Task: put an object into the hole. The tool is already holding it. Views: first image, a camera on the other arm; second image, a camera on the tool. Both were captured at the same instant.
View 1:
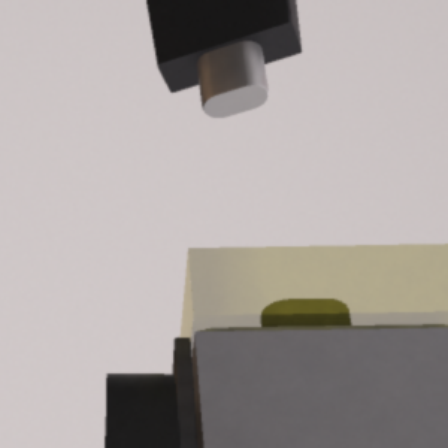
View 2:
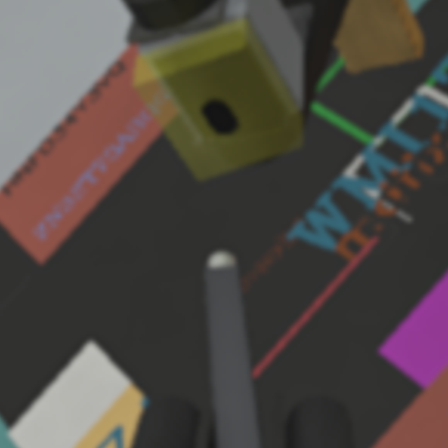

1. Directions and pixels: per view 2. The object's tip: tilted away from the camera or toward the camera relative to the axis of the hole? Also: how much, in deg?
Away, 1°

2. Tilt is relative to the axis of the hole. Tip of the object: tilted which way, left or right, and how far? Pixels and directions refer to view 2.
6° to the left

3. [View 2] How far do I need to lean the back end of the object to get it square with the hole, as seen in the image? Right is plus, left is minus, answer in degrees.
-6°

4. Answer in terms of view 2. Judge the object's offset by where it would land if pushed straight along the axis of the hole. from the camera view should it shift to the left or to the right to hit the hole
to the left

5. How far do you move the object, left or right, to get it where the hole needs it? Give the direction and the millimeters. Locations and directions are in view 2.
1.1 mm left

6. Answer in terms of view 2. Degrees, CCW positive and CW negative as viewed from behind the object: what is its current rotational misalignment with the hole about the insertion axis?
-22°

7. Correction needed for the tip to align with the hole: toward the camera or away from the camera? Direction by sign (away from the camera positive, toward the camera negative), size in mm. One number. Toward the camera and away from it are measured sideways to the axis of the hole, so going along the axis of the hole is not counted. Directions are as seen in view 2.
-3.1

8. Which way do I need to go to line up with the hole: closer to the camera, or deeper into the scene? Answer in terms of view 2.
Closer to the camera.

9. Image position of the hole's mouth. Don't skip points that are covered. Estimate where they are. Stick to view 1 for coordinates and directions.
(304, 315)

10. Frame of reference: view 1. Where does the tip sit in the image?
(235, 102)

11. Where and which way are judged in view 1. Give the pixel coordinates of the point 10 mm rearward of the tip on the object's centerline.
(223, 20)

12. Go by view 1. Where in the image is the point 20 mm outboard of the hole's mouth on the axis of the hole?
(278, 132)

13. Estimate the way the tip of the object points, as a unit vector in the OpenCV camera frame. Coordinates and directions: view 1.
[0.04, 0.86, -0.50]

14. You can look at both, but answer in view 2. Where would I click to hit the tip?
(222, 268)

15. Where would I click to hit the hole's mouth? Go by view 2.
(220, 117)

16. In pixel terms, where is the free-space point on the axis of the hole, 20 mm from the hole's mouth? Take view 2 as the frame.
(215, 225)

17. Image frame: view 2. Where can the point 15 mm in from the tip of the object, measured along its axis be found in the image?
(231, 363)

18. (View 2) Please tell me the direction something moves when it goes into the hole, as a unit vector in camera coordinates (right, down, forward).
[0.00, -0.77, 0.63]

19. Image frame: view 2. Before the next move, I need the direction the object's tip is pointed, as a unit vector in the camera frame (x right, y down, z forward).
[-0.10, -0.77, 0.63]

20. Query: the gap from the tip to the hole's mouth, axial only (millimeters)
24.4 mm

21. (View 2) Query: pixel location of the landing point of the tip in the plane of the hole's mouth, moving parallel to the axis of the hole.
(227, 135)

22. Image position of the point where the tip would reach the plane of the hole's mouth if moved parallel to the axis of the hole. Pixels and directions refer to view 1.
(261, 319)

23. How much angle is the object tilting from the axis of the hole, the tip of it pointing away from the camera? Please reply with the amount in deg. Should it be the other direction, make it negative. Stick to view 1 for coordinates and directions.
6

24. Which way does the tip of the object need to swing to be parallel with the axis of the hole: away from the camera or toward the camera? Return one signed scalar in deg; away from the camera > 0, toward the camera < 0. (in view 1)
-6

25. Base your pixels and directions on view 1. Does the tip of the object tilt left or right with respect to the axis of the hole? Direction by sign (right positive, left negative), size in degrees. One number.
1

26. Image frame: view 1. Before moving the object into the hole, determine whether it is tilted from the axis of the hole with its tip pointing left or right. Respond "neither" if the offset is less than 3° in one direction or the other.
neither

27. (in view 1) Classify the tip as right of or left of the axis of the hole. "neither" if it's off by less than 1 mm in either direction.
Left

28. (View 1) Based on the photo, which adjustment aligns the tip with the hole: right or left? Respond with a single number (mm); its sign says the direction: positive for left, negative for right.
-3.3
